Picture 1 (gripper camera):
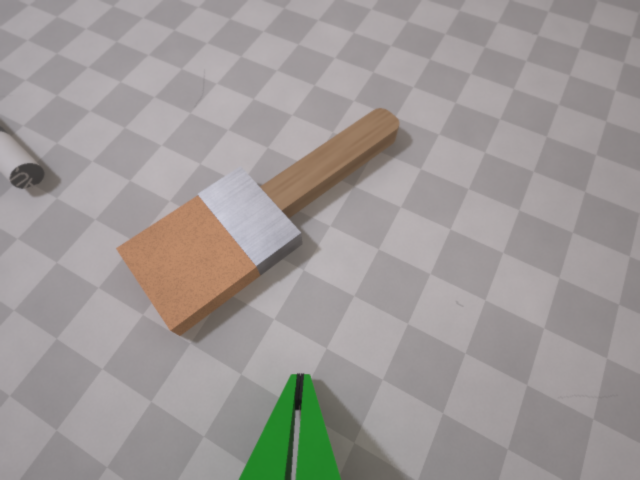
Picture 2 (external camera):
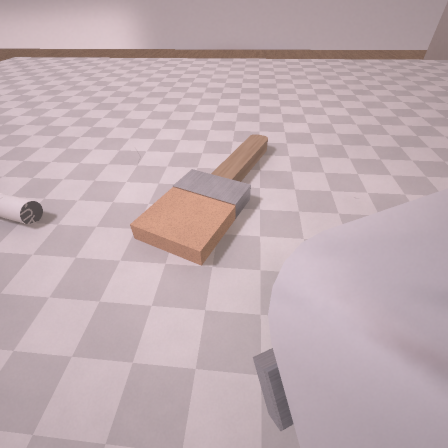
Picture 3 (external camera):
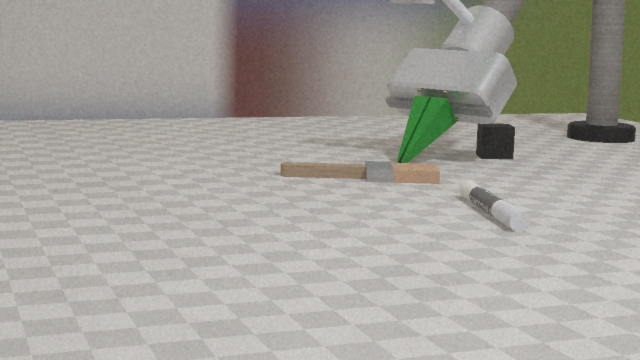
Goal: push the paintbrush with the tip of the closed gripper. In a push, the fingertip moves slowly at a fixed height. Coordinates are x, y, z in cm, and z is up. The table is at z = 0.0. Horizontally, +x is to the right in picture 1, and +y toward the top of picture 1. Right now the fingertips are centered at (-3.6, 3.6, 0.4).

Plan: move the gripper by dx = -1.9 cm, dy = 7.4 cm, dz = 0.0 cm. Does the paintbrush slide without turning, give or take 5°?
Yes.

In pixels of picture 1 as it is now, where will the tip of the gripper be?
(266, 222)

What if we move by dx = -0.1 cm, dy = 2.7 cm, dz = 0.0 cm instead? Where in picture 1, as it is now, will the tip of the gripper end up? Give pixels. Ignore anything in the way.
(300, 313)
